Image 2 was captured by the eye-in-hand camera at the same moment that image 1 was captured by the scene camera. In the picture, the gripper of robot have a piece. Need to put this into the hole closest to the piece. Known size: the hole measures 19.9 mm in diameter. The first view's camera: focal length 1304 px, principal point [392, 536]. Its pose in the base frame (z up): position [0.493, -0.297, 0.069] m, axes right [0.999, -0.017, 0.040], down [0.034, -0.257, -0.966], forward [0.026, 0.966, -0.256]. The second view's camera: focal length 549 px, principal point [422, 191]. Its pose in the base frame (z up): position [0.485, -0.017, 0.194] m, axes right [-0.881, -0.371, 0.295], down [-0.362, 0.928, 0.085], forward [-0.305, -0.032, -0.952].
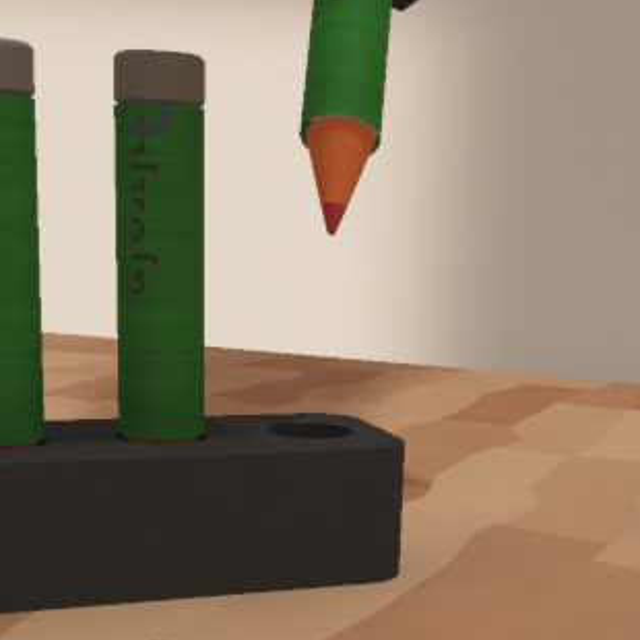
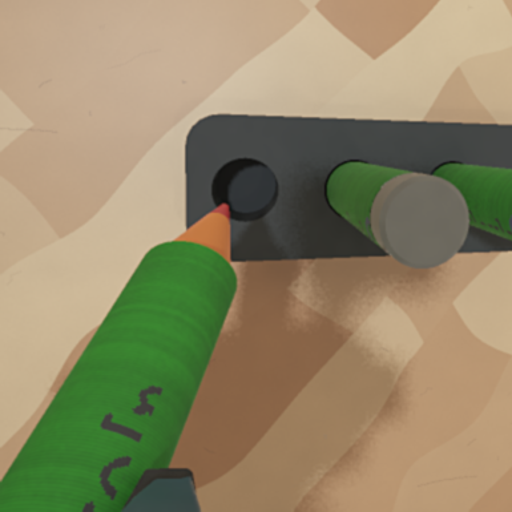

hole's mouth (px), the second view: [245, 190]
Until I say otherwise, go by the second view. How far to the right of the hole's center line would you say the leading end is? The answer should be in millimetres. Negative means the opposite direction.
-4
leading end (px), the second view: [224, 207]
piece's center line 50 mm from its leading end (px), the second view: [133, 389]
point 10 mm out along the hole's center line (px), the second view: [245, 192]
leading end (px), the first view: [331, 233]
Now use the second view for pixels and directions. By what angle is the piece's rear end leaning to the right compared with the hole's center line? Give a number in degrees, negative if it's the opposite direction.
-14
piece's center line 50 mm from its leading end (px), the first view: [348, 41]
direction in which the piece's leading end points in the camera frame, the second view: [-0.02, -0.54, 0.84]
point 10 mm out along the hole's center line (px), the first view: [310, 386]
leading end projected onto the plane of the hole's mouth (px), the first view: [326, 429]
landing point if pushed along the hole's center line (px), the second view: [231, 191]
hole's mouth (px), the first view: [309, 430]
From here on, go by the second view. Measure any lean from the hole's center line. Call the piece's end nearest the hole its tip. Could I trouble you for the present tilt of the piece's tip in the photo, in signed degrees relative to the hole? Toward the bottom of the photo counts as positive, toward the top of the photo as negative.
-28°
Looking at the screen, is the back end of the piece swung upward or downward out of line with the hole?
downward
